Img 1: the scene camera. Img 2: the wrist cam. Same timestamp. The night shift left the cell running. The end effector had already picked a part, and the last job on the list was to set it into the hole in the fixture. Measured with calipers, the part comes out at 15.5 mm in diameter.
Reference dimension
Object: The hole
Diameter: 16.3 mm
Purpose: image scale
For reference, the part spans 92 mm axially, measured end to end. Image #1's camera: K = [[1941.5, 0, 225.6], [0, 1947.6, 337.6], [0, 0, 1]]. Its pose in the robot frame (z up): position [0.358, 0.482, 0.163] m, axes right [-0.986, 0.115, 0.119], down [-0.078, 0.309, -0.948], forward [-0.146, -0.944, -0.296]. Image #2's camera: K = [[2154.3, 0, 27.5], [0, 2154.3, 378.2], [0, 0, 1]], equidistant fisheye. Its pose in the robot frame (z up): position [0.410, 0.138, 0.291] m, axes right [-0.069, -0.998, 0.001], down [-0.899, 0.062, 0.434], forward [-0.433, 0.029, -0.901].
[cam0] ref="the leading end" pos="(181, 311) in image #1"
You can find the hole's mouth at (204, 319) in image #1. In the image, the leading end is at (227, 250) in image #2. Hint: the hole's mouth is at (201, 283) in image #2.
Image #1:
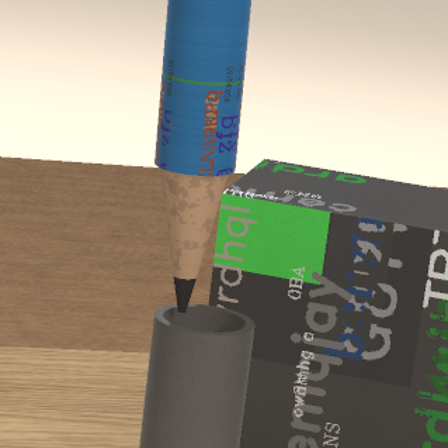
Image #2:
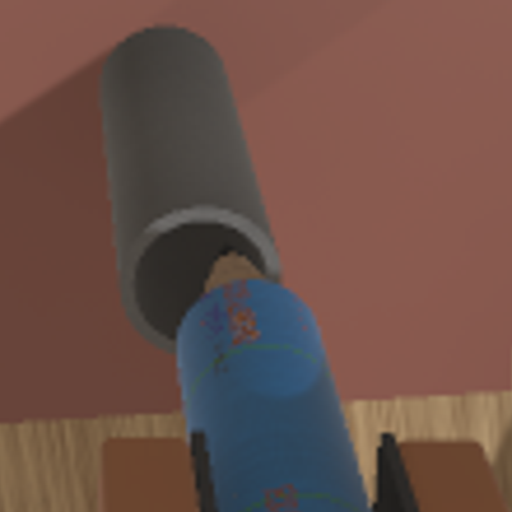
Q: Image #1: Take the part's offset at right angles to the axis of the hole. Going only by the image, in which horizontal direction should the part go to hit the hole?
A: Rightward

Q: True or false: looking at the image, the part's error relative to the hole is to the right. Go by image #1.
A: False

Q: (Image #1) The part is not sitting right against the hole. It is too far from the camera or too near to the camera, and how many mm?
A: Too far from the camera, by 2.6 mm.

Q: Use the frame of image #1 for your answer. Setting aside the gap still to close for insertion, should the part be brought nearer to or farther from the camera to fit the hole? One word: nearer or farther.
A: nearer

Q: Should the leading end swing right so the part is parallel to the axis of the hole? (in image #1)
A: No

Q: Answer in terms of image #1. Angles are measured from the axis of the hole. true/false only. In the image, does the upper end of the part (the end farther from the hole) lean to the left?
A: true
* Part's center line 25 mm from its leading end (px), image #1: (193, 186)
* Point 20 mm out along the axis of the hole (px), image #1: (216, 219)
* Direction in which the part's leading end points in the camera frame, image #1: [-0.09, 0.95, 0.31]
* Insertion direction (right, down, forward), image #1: [-0.12, 0.95, 0.30]
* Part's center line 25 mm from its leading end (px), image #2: (245, 332)
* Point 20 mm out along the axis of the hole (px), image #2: (214, 354)
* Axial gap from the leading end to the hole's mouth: 0.2 mm
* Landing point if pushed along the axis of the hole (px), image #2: (227, 250)
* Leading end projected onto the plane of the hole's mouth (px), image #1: (181, 312)

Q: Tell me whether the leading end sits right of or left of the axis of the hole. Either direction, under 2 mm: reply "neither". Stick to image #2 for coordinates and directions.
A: Right

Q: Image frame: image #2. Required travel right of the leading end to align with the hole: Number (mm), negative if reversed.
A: -3.8
